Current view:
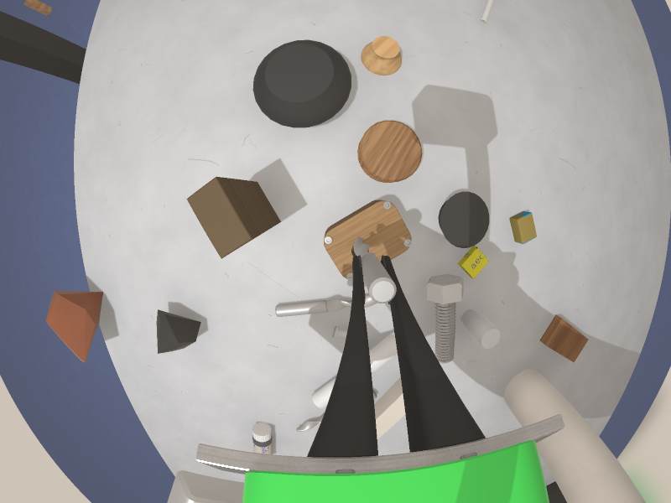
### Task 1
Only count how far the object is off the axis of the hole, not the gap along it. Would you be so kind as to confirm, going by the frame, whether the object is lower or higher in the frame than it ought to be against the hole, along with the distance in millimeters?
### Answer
Higher, 5 mm
